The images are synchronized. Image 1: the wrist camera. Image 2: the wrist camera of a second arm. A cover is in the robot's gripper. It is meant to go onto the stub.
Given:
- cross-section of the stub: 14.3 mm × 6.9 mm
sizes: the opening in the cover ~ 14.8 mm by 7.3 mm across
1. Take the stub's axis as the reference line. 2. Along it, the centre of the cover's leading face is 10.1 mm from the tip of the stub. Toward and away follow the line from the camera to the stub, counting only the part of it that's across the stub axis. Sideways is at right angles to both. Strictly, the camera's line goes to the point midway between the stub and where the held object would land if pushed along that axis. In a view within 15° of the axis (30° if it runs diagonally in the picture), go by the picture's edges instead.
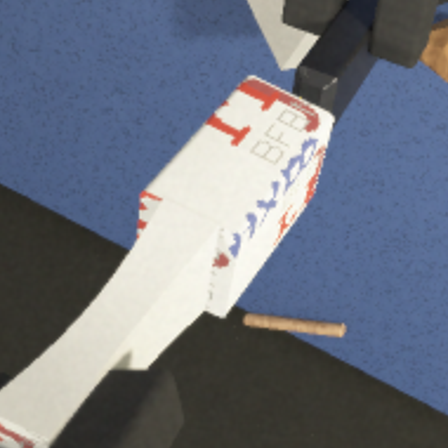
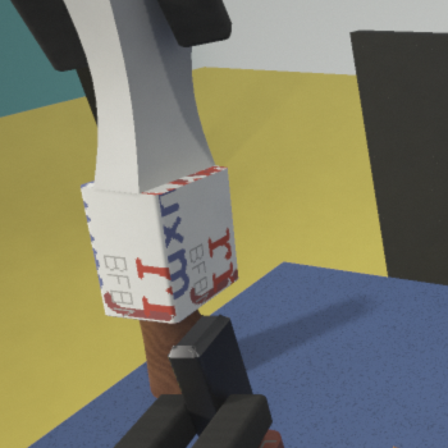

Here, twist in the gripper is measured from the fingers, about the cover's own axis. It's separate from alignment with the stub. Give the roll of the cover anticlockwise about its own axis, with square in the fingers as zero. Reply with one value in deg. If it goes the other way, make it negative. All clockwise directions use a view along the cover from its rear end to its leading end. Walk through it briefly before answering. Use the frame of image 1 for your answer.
Across its leading end, its midline runs from (240, 117) to (324, 157)
Square in the fingers, that would run from (241, 129) to (323, 145)
So it's rolled about 23° clockwise
Answer: -23
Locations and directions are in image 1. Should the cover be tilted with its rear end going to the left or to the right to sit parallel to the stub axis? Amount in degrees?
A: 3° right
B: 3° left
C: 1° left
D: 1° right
A
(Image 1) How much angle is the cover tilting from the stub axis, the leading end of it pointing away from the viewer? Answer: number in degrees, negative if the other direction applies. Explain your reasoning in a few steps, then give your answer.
If it were straight, the cover would be seen about 46° from end-on
It's seen about 55° from end-on
Its rear end leans 55 - 46 = 9° away from the viewer, so its leading end points toward the viewer
Answer: -9
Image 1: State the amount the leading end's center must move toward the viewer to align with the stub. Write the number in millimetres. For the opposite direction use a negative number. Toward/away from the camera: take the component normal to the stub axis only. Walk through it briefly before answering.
Image 1: leading end at (282, 137), stub at (307, 110)
Image 2: leading end at (177, 296), stub at (198, 329)
Let g be the gap along the axis, d the offset away from image 1's camera, and s the offset to the right in image 1
s ≈ -0.7 mm
In image 1 it looks 5.4 mm out along the axis: 0.7 g + 0.71 d = 5.4
In image 2 it looks -1.5 mm across the axis (right is positive): 0.8 d - 0.6 s = -1.5
Solving: g = 10.1 mm, d = -2.4 mm
Answer: -2.4
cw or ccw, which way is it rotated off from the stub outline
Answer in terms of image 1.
cw
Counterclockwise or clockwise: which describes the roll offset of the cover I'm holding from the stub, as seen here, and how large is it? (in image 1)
Clockwise, 4°.
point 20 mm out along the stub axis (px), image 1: (251, 191)
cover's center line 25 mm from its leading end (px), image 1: (183, 258)
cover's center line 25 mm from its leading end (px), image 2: (160, 174)
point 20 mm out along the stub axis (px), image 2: (169, 246)
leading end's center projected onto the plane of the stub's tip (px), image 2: (191, 336)
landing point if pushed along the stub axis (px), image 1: (309, 99)
